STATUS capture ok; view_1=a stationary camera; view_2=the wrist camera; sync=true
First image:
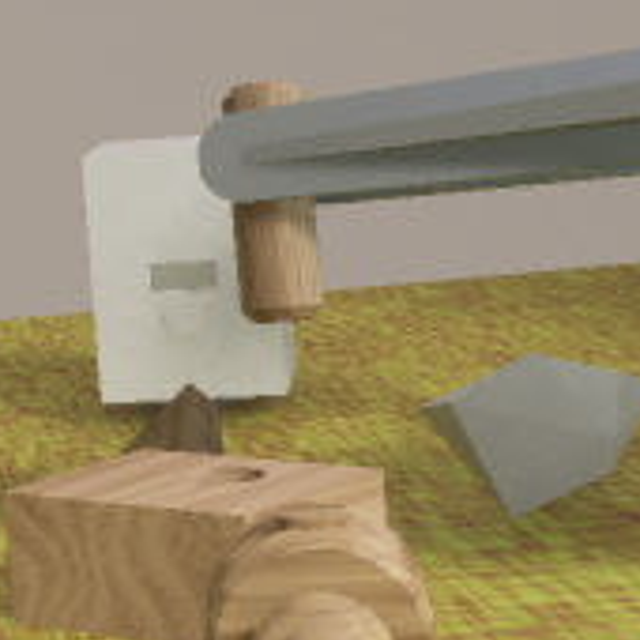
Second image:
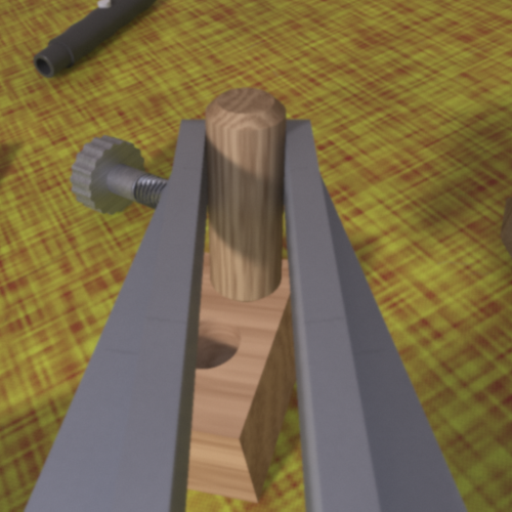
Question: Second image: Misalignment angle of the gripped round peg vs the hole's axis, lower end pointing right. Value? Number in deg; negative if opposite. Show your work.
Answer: Lower end at [245, 285]
30 mm back along its center line: [245, 150]
If it were straight, that would be at [215, 159]
The difference has a component of 32.5 px right
At about 5.83 px/mm, that's 32.5 / 5.83 = 5.6 mm
Its tail end leans asin(5.6 / 30) = 11° that way, so its lower end points left
So: -11

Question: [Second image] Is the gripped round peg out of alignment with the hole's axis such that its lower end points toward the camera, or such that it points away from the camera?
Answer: Toward

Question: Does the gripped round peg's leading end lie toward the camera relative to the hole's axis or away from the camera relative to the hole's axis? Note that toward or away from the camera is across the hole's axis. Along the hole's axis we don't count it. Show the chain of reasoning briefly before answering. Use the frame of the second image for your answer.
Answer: The second image: lower end at [245, 285], hole at [208, 342]
The first image: lower end at [283, 320], hole at [222, 476]
Let g be the gap along the axis, d the offset away from the second image's camera, and s the offset to the right in the second image
s ≈ 10.4 mm
In the second image it looks 8.0 mm out along the axis: 0.68 g + 0.73 d - 0.03 s = 8.0
In the first image it looks 25.1 mm out along the axis: 0.98 g + 0.02 d + 0.2 s = 25.1
Solving: g = 23.7 mm, d = -10.7 mm
So: Toward

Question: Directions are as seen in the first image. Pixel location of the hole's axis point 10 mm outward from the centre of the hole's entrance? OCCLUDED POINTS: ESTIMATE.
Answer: [217, 416]

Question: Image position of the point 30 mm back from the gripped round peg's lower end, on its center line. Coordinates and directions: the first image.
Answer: [267, 142]

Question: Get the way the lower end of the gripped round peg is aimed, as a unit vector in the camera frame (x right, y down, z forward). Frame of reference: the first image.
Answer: [0.07, 0.99, -0.10]

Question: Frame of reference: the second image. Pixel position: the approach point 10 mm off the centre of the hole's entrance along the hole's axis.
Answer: [199, 310]

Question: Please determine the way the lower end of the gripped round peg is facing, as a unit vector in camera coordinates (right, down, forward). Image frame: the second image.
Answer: [0.00, 0.86, 0.50]

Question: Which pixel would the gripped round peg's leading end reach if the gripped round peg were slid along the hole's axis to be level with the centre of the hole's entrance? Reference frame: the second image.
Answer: [265, 365]

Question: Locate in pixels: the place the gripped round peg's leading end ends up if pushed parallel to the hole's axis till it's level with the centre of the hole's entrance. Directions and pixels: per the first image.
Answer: [293, 461]

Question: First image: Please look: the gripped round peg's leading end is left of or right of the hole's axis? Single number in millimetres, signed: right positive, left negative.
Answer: 11.8

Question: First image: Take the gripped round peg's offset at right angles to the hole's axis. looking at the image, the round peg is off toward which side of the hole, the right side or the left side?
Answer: the right side
